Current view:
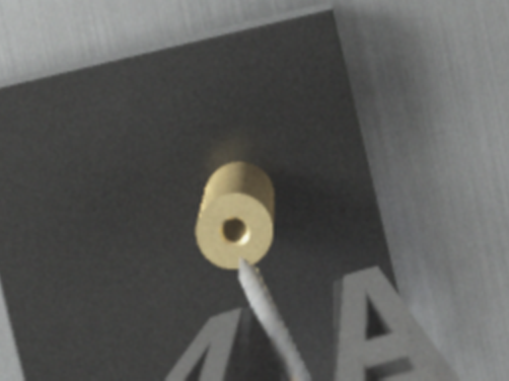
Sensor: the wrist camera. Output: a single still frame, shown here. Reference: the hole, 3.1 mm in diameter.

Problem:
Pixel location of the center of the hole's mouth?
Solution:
(234, 231)
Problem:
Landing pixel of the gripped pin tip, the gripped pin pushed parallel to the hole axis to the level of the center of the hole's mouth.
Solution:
(244, 235)
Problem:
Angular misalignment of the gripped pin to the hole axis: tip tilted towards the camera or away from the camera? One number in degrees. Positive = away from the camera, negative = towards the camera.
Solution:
-5.0
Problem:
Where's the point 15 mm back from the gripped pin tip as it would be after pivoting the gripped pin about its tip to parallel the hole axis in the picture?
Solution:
(232, 334)
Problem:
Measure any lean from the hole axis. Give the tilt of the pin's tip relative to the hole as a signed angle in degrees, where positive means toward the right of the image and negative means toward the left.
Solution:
-19.5°
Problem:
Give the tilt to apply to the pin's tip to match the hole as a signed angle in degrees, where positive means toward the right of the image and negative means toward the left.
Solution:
+19.5°
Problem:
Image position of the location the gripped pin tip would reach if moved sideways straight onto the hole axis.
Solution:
(231, 253)
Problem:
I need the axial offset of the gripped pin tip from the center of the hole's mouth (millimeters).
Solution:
5.8 mm
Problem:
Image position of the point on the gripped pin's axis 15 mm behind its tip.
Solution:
(282, 347)
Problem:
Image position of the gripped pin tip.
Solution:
(241, 258)
